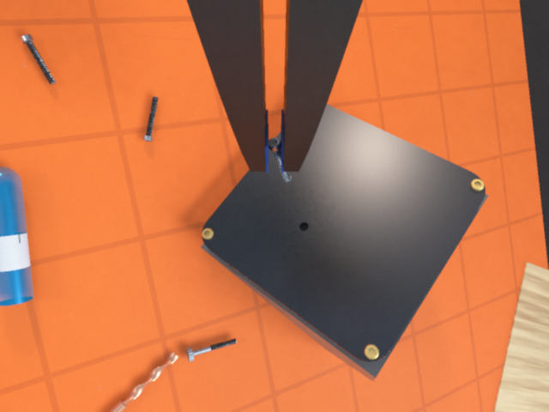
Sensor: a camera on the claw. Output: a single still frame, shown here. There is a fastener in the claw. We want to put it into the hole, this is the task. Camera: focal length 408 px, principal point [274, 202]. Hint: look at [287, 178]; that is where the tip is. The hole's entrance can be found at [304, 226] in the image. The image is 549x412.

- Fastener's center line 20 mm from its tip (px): [275, 146]
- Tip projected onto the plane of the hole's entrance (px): [301, 221]
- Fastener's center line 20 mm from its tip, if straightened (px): [278, 150]
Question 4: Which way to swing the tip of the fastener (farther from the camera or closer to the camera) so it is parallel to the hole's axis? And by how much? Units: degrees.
Farther, 7°
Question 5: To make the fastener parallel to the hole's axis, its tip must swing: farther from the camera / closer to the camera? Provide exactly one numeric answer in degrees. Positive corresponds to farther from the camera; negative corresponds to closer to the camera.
7
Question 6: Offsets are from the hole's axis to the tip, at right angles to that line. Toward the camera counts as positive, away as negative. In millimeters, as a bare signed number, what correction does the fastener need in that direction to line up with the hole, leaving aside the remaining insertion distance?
3
